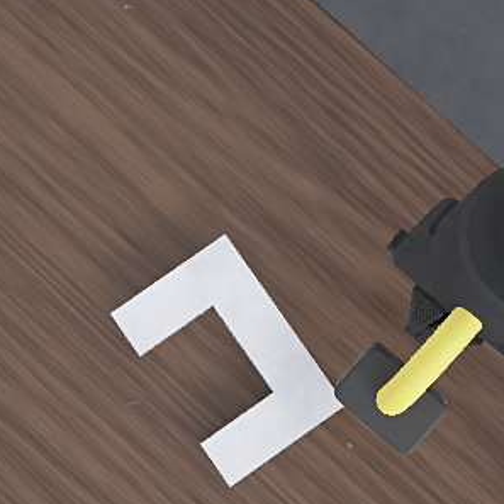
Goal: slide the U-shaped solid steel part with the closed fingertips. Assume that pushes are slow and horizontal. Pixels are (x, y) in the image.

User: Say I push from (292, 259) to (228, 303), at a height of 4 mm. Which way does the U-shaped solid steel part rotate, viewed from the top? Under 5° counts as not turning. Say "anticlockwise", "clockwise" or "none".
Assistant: anticlockwise
